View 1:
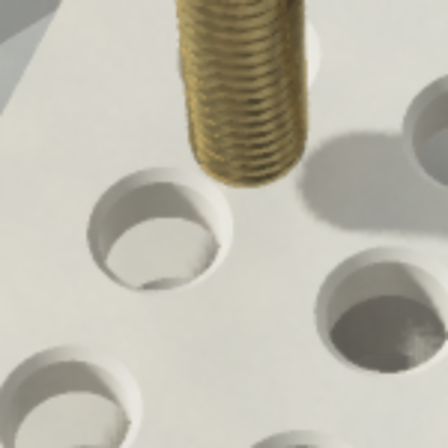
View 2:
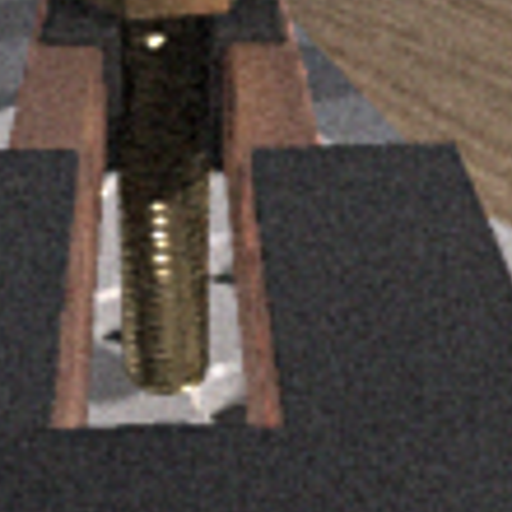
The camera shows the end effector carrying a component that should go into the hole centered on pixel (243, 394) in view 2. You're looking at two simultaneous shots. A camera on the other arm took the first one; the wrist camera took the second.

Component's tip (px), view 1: (249, 139)
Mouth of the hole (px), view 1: (159, 230)
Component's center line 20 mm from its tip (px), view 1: (241, 21)
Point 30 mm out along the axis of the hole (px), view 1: (138, 59)
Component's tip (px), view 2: (166, 369)
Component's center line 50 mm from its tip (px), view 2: (162, 45)
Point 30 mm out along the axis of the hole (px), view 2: (249, 223)
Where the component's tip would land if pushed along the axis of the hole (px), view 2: (166, 403)
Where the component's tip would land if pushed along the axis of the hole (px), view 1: (251, 174)
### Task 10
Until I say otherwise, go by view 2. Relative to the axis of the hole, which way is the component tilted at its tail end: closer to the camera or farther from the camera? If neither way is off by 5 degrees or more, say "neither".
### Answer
neither
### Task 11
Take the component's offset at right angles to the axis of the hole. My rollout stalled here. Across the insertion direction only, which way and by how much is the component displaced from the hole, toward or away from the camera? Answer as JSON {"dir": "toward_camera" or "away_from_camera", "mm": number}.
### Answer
{"dir": "toward_camera", "mm": 2.0}
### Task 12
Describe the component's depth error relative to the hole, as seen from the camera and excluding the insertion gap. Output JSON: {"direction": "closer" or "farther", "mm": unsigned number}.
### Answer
{"direction": "closer", "mm": 2.0}
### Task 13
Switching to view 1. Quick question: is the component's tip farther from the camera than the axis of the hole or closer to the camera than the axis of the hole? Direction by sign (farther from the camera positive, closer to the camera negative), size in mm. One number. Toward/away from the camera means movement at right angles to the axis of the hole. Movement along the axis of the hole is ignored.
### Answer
+5.2
